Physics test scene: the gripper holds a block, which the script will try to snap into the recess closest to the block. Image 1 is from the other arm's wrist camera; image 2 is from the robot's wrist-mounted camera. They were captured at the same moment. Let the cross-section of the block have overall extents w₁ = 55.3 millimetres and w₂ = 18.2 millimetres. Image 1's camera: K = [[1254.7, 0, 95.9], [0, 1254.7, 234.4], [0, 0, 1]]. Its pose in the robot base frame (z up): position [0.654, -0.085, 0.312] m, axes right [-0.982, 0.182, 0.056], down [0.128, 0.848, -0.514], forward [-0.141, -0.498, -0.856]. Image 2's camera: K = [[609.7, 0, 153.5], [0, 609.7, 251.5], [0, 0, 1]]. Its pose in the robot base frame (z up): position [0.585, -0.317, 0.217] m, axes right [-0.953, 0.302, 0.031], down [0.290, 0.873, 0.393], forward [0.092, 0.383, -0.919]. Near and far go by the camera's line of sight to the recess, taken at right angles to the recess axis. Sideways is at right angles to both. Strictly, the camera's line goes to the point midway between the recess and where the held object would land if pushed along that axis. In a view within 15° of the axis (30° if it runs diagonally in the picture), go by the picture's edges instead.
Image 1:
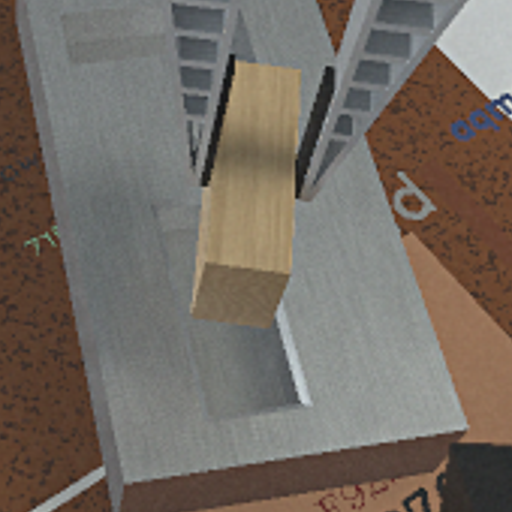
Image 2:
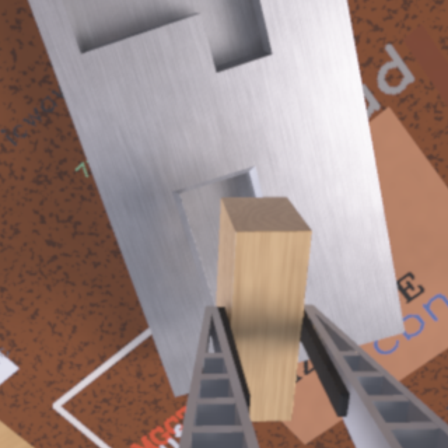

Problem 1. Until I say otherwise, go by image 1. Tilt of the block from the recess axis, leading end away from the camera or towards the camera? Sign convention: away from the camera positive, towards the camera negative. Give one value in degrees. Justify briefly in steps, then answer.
If it were straight, the block would be seen about 33° from end-on
It's seen about 33° from end-on
Its back end leans 33 - 33 = 0°
Final answer: 0
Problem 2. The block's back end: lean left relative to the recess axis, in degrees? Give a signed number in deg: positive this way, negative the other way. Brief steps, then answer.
Leading end at [237, 221]
20 mm back along its center line: [251, 175]
If it were straight, that would be at [251, 175]
The difference has a component of 0.0 px right
At about 4.44 px/mm, that's 0.0 / 4.44 = 0.0 mm
Its back end leans asin(0.0 / 20) = 0° that way
Final answer: 0
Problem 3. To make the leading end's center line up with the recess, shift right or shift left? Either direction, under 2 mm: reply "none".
Right
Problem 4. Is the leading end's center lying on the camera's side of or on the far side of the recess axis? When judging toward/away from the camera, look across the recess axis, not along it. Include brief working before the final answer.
Image 1: leading end at [237, 221], recess at [227, 299]
Image 2: leading end at [247, 287], recess at [238, 266]
Let g be the gap along the axis, d the offset away from image 1's camera, and s the offset to the right in image 1
s ≈ -3.1 mm
In image 1 it looks 18.5 mm out along the axis: 0.49 g + 0.87 d + 0.01 s = 18.5
In image 2 it looks 6.6 mm out along the axis: 0.44 g - 0.76 d + 0.48 s = 6.6
Solving: g = 28.0 mm, d = 5.5 mm
Final answer: Far side
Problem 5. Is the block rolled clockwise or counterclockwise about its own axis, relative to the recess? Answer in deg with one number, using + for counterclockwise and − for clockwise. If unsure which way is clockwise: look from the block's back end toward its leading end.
-18
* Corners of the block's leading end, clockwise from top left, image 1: [209, 124], [281, 133], [269, 329], [190, 318]
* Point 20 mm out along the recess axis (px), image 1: [239, 260]
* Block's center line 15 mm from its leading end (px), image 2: [257, 312]
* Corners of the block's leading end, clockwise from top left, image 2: [220, 197], [286, 196], [271, 366], [213, 367]
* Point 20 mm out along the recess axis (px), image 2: [248, 293]
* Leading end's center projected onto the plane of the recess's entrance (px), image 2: [233, 250]
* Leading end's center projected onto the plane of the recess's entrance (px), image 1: [221, 277]
